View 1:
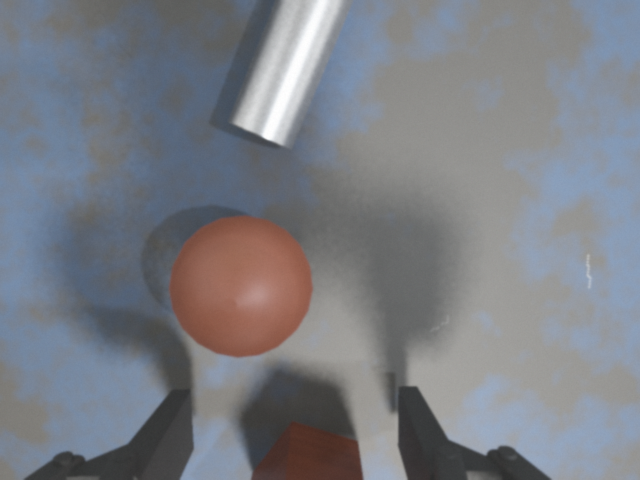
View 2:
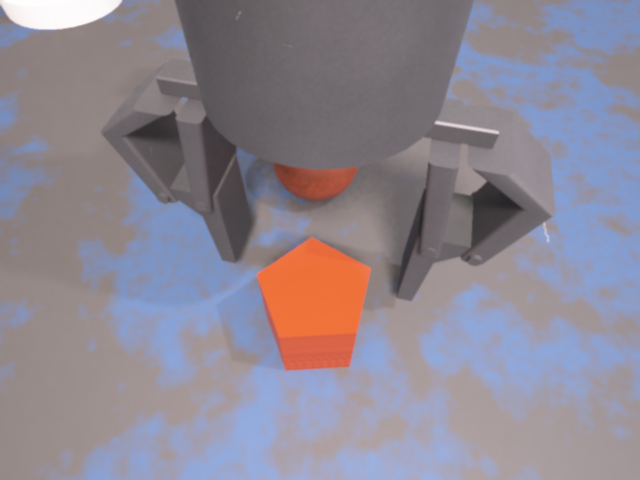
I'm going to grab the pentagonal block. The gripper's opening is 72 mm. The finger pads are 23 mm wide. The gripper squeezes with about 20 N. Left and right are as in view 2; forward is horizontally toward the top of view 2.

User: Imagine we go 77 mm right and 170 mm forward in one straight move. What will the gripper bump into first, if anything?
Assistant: The ball
